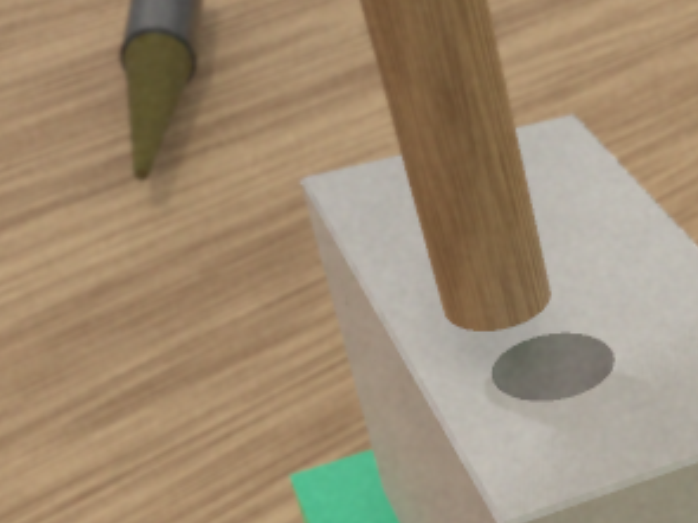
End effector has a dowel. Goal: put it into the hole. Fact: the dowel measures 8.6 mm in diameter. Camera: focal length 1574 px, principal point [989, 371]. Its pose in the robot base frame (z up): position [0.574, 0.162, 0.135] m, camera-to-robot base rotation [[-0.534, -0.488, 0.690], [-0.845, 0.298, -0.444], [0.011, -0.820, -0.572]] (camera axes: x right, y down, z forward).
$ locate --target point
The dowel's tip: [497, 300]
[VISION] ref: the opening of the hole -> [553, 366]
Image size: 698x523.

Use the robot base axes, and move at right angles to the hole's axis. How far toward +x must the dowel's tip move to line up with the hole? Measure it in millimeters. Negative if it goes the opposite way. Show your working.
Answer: Move to the right ≈ 3.4 mm, along [-0.23, -0.97, 0.00]
Move away from the viewer ≈ 0.3 mm, along [0.97, -0.23, 0.00]
x: 3.4 × -0.23 + 0.3 × 0.97 = -0.5 mm
Answer: -0.5
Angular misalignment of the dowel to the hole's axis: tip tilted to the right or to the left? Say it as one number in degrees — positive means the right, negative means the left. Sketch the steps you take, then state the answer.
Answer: Tip at [497, 300]
20 mm back along its center line: [443, 78]
If it were straight, that would be at [452, 72]
The difference has a component of 9.6 px to the left
At about 14.13 px/mm, that's 9.6 / 14.13 = 0.7 mm
Its tail end leans asin(0.7 / 20) = 2° that way, so its tip points to the right
Answer: 2
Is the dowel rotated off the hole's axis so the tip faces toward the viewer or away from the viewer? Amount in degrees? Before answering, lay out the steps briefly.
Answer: If it were straight, the dowel would be seen about 59° from end-on
It's seen about 57° from end-on
Its tail end leans 59 - 57 = 2° toward the viewer, so its tip points away from the viewer
Answer: Away, 2°
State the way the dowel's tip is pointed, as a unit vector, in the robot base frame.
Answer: [0.03, -0.04, -1.00]
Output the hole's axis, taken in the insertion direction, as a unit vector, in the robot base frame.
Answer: [0.00, 0.00, -1.00]
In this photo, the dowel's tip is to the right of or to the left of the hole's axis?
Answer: Left
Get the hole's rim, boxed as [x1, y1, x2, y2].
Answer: [491, 333, 614, 401]
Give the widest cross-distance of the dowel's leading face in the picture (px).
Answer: 109 px
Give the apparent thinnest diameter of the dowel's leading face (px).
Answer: 57 px
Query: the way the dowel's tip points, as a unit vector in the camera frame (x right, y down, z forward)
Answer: [0.01, 0.79, 0.61]
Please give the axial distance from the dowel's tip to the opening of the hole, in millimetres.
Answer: 7.5 mm
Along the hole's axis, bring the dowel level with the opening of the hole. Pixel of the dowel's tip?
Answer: [512, 375]
